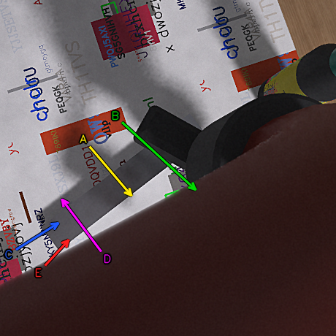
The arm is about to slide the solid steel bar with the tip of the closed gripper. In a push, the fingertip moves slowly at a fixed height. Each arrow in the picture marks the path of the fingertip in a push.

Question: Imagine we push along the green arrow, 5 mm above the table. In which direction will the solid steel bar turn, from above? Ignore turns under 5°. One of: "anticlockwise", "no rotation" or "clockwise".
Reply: clockwise
